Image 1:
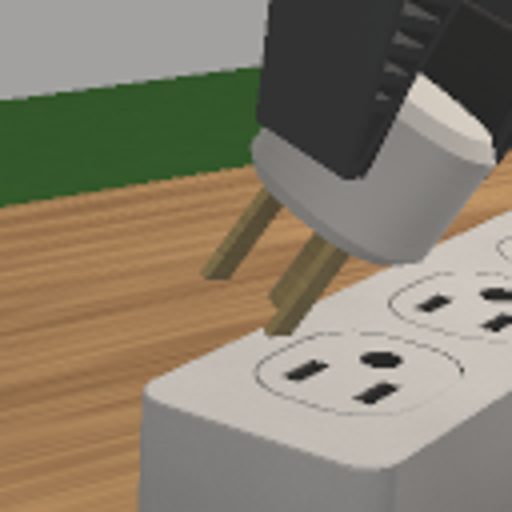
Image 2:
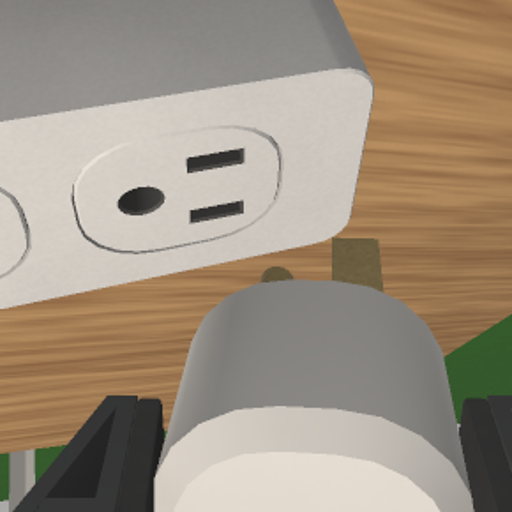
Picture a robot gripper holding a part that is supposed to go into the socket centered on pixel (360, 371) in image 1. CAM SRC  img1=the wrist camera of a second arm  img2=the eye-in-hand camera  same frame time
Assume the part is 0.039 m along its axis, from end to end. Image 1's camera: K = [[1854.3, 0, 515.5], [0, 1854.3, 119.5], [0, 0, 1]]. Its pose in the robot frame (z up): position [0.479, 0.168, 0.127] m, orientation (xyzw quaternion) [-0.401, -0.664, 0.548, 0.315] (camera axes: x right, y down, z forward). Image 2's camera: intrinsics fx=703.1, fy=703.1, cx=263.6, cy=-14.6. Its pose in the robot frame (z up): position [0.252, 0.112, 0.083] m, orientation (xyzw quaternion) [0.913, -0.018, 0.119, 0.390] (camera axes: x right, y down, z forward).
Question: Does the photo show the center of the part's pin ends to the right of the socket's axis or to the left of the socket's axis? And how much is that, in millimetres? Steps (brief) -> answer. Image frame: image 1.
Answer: Tip at (261, 306), socket at (360, 371)
Gap along the axis ≈ 13.8 mm
Pushed straight in, it lands at (256, 395)
Its miss has a component of 101.9 px left
Scale that way ≈ 6.8 px/mm
Offset = 101.9 / 6.8 = 15.0 mm
Answer: 15.0 mm left
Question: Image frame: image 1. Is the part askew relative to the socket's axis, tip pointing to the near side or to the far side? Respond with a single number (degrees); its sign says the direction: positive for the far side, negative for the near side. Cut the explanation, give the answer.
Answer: -2
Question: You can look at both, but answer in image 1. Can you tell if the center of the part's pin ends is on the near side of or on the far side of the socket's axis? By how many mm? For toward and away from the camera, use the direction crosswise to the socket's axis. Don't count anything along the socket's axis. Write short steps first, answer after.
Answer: Image 1: tip at (261, 306), socket at (360, 371)
Image 2: tip at (318, 280), socket at (181, 193)
Let g be the gap along the axis, d the offset away from image 1's camera, and s the offset to the right in image 1
s ≈ -15.0 mm
In image 1 it looks 8.4 mm out along the axis: 0.92 g + 0.39 d + 0.01 s = 8.4
In image 2 it looks 16.8 mm across the axis (right is positive): -0.86 d - 0.5 s = 16.8
Solving: g = 13.9 mm, d = -10.8 mm
Answer: 10.8 mm to the near side
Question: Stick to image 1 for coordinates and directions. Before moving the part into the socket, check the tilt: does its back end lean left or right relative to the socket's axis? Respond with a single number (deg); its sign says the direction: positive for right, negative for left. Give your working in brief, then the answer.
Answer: Tip at (261, 306)
30 mm back along its center line: (384, 139)
If it were straight, that would be at (271, 103)
The difference has a component of 114.4 px right
At about 7.21 px/mm, that's 114.4 / 7.21 = 15.9 mm
Its back end leans asin(15.9 / 30) = 32° that way, so its tip points left
Answer: 32
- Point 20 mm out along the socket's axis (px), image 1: (368, 246)
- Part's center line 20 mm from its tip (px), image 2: (315, 392)
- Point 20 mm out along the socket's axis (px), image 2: (205, 328)
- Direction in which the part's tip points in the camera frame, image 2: [0.10, -0.24, 0.97]
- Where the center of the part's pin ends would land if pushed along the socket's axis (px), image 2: (292, 197)
